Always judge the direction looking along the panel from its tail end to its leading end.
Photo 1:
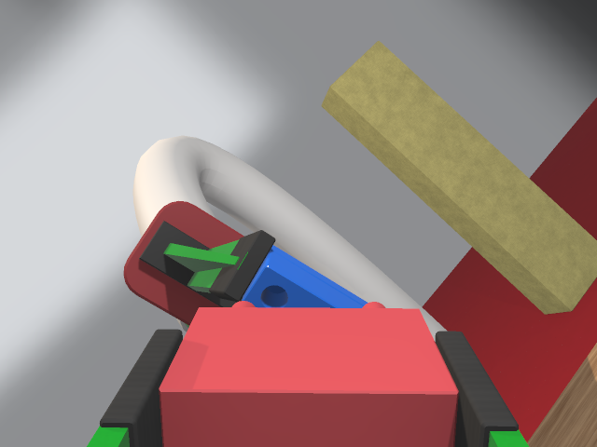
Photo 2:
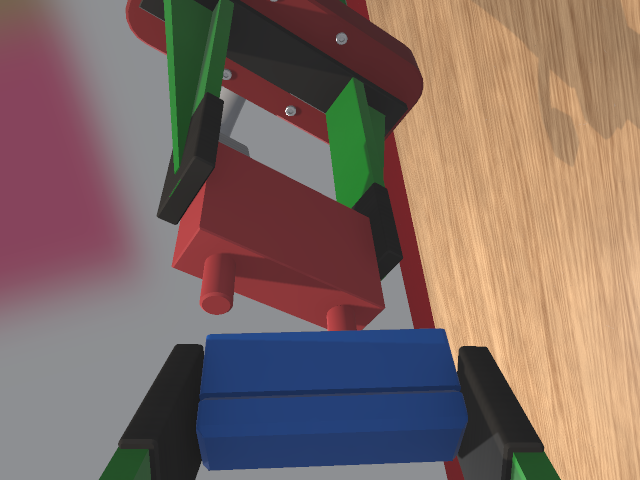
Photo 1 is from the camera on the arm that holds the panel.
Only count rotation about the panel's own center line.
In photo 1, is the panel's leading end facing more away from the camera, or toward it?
away
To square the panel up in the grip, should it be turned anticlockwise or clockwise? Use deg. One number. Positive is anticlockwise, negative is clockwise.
0
